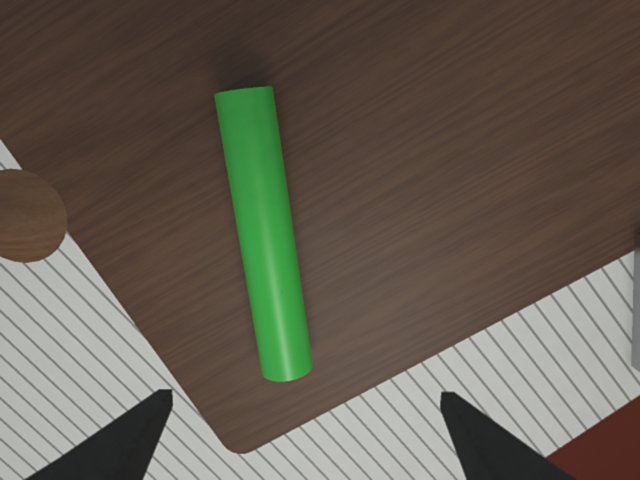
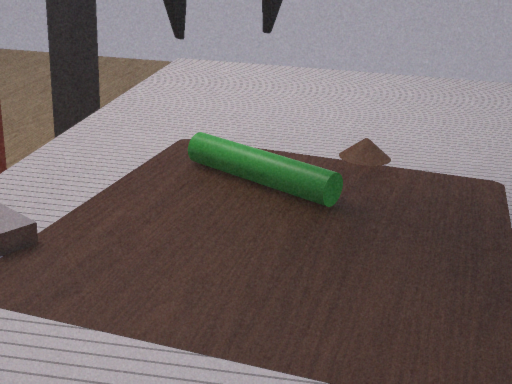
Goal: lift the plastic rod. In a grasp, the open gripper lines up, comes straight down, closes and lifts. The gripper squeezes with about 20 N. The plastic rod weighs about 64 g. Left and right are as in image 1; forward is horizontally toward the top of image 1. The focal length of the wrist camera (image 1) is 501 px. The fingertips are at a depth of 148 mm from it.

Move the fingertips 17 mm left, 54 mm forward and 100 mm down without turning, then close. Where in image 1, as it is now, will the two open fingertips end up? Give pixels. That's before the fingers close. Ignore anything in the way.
[185, 175] and [356, 178]

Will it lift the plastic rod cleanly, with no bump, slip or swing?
Yes

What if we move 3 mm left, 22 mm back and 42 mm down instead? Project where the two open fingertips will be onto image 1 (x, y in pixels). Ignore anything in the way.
[198, 389] and [402, 390]

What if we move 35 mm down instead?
[198, 344] and [416, 347]

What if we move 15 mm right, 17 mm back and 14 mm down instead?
[232, 420] and [471, 422]

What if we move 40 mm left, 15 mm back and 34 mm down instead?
[91, 384] and [307, 386]

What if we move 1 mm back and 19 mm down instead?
[187, 367] and [424, 370]

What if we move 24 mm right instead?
[254, 396] and [520, 398]

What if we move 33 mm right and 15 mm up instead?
[283, 427] and [578, 429]
